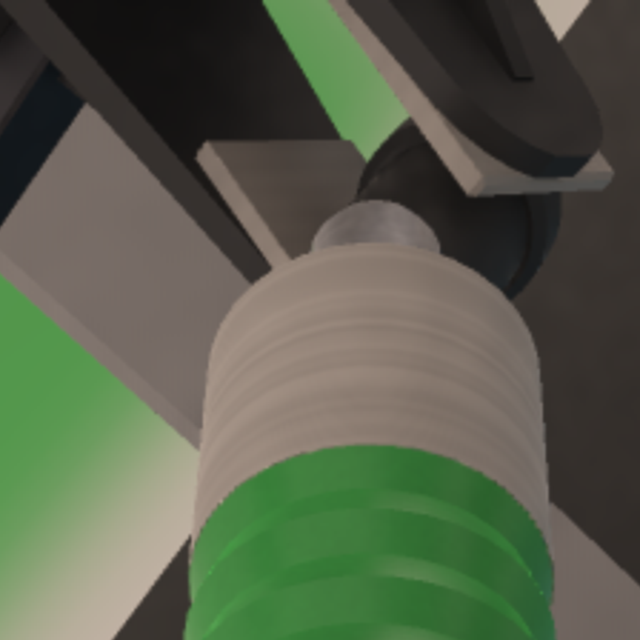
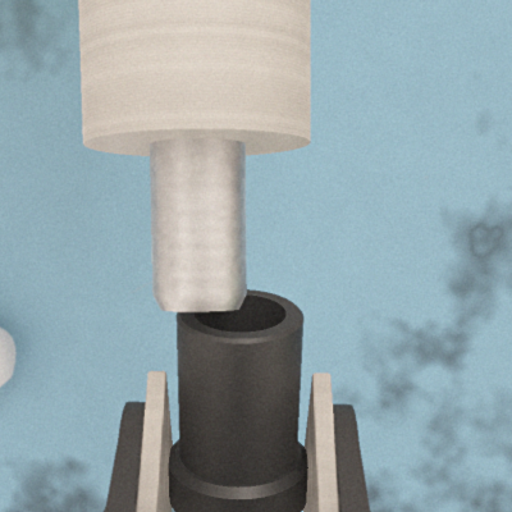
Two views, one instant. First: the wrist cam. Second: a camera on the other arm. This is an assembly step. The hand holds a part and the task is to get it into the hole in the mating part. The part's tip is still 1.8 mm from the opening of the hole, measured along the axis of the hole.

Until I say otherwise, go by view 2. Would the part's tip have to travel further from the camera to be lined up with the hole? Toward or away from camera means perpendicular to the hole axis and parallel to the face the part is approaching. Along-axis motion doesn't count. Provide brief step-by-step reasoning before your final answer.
View 2: tip at [199, 309], hole at [240, 312]
View 1: tip at [375, 248], hole at [381, 306]
Let g be the gap along the axis, d the offset away from view 2's camera, and s the offset to the right in view 2
s ≈ -4.5 mm
In view 2 it looks 0.3 mm out along the axis: 0.91 g + 0.41 d + 0.01 s = 0.3
In view 1 it looks -3.1 mm across the axis (right is positive): 1.0 d - 0.02 s = -3.1
Solving: g = 1.8 mm, d = -3.2 mm
Final answer: Yes

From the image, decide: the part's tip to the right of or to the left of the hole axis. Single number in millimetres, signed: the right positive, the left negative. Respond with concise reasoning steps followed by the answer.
Tip at [199, 309], hole at [240, 312]
Gap along the axis ≈ 1.8 mm
Pushed straight in, it lands at [200, 324]
Its miss has a component of 39.9 px to the left
Scale that way ≈ 8.84 px/mm
Offset = 39.9 / 8.84 = 4.5 mm
Final answer: -4.5

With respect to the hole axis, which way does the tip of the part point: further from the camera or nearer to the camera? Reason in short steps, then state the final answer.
If it were straight, the part would be seen about 66° from end-on
It's seen about 87° from end-on
Its back end leans 87 - 66 = 21° further from the camera, so its tip points nearer to the camera
Final answer: Nearer
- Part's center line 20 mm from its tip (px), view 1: [373, 405]
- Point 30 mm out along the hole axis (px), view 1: [250, 469]
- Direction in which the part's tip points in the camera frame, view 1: [0.00, -0.76, 0.65]
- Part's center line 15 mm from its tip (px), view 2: [197, 171]
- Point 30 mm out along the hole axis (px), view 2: [243, 36]
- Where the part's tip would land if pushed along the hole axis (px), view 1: [382, 240]

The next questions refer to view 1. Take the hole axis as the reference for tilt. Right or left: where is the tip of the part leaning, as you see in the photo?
left
